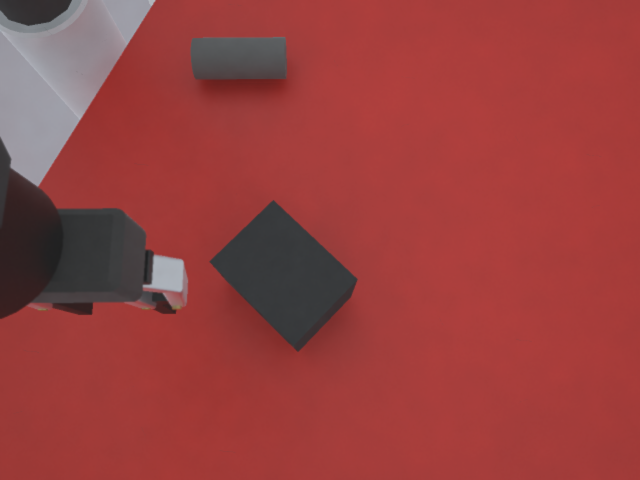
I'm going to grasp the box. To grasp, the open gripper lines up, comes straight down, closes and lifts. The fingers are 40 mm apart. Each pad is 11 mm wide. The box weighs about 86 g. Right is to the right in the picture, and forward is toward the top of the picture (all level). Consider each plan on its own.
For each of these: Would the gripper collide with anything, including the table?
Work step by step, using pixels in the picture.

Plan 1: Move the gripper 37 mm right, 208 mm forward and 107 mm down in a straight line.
Path of the gripper's tip: (128, 305) to (233, 76)
Height above the table: 111 mm to 4 mm
After 224 mm, a finger hits the rod at (203, 76).
Answer: Yes

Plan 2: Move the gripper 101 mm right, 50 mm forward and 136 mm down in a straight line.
Path of the gripper's tip: (128, 305) to (308, 266)
Height above the table: 111 mm to -25 mm
After 46 mm, a finger hits the box at (232, 283).
Answer: Yes

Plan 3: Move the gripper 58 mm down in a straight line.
Path of the gripper's tip: (128, 305) to (155, 316)
Height above the table: 111 mm to 53 mm
Nothing is in the way.
Answer: No

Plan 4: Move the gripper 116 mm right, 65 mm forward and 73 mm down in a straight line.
Path of the gripper's tip: (128, 305) to (328, 229)
Height above the table: 111 mm to 38 mm
After 71 mm, a finger hits the box at (266, 256).
Answer: Yes
